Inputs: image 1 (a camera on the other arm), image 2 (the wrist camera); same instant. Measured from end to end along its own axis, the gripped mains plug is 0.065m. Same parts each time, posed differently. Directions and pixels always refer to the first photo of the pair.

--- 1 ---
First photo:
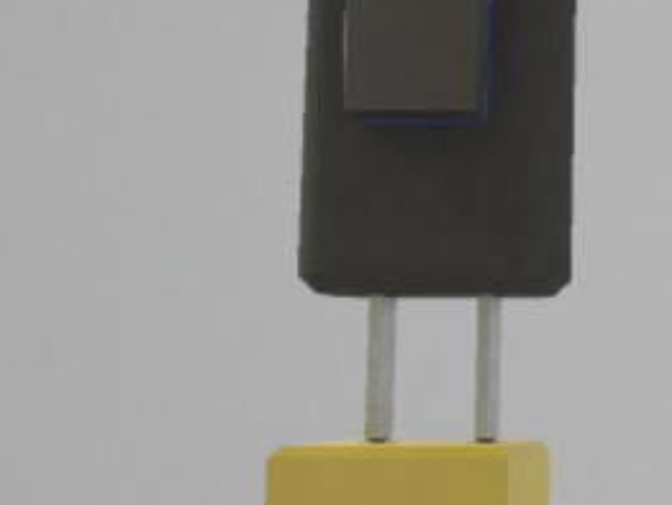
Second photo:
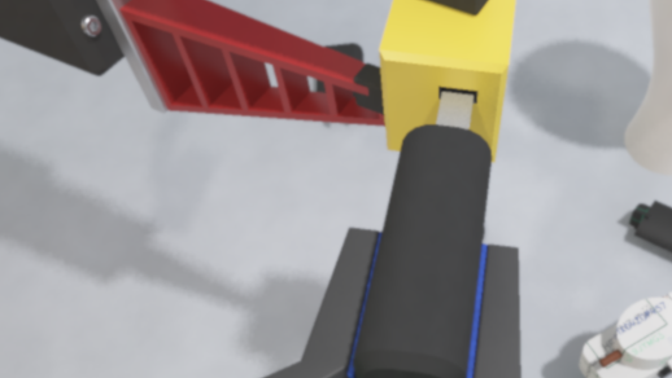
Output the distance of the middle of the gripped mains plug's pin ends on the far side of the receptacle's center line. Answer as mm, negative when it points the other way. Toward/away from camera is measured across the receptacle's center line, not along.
0.0

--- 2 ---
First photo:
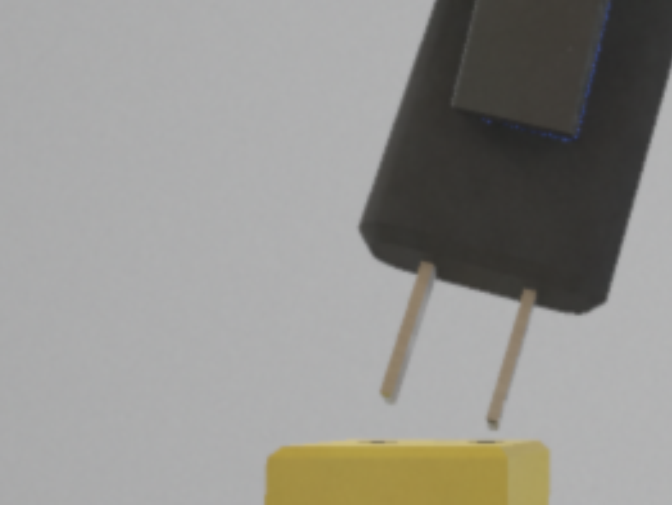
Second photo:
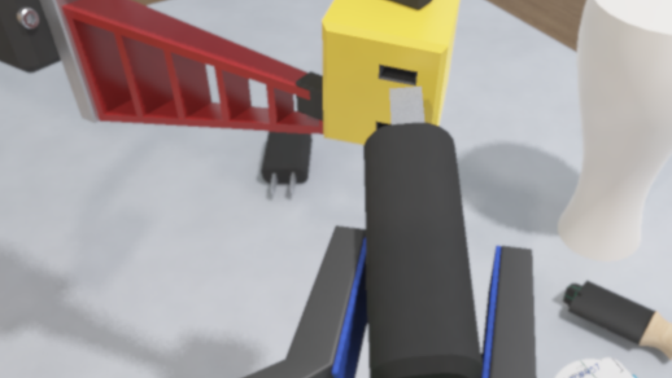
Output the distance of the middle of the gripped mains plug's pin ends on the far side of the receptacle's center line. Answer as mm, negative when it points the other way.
3.2

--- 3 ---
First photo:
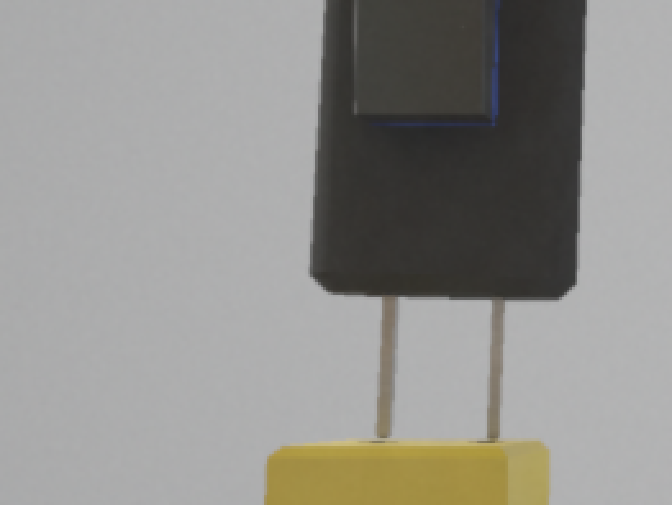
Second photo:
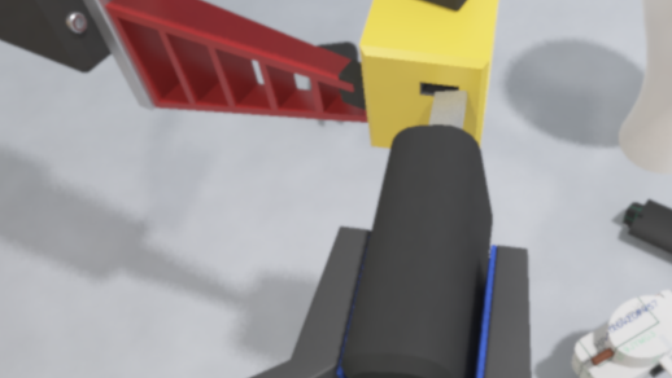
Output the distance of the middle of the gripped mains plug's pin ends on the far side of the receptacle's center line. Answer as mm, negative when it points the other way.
3.8

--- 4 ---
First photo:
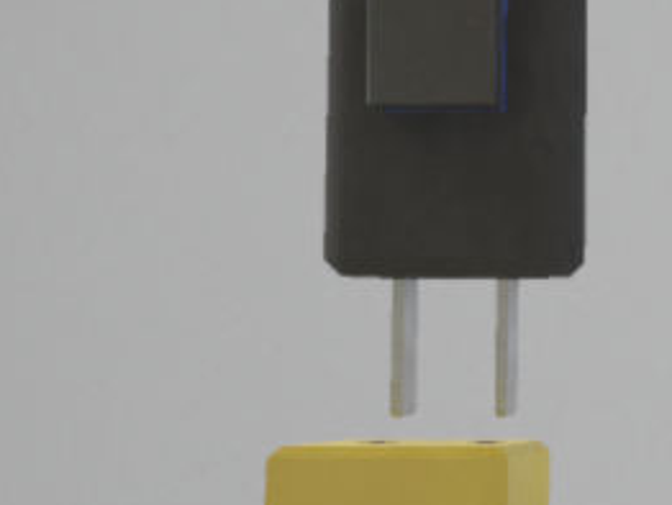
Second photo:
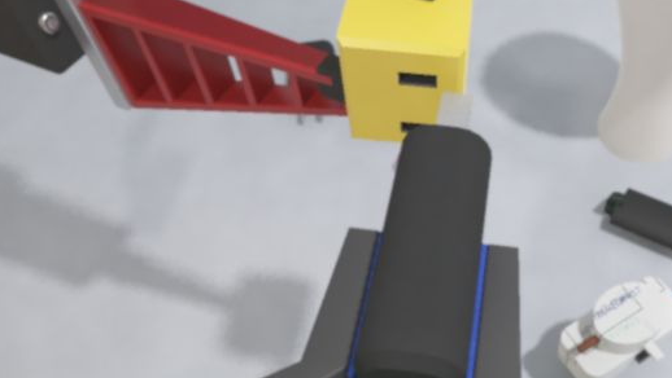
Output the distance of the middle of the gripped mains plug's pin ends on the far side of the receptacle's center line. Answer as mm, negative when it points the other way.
8.1
